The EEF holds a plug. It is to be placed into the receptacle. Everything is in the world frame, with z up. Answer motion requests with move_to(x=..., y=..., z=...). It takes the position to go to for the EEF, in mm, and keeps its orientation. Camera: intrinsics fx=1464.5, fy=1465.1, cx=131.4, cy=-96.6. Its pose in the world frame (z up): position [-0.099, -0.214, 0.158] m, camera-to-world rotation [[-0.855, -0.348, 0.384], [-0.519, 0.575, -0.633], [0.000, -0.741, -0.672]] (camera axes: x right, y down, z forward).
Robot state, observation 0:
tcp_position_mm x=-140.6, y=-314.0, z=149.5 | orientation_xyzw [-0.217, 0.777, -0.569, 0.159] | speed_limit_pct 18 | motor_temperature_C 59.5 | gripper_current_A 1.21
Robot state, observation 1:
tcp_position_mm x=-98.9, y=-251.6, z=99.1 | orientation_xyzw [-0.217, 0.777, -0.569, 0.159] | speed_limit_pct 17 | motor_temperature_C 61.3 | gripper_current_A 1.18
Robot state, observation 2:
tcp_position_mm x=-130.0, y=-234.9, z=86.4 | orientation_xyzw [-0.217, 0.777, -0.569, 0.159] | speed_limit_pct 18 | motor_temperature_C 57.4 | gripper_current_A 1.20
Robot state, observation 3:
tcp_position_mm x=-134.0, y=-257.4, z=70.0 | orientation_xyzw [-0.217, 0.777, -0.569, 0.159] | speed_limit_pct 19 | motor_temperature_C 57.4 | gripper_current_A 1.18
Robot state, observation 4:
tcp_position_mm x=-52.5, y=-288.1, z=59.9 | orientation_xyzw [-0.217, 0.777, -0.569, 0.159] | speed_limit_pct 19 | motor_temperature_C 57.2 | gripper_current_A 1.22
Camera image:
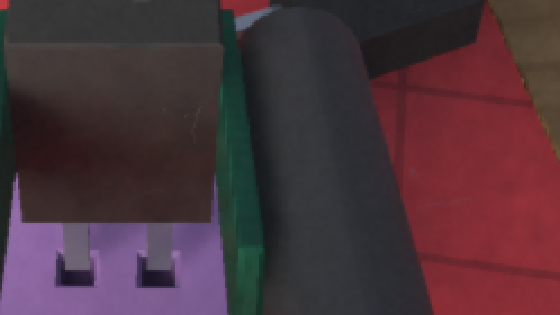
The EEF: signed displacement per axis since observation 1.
x=46.4, y=-36.5, z=-39.2
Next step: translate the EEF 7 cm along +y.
move_to(x=-52.5, y=-218.1, z=59.9)
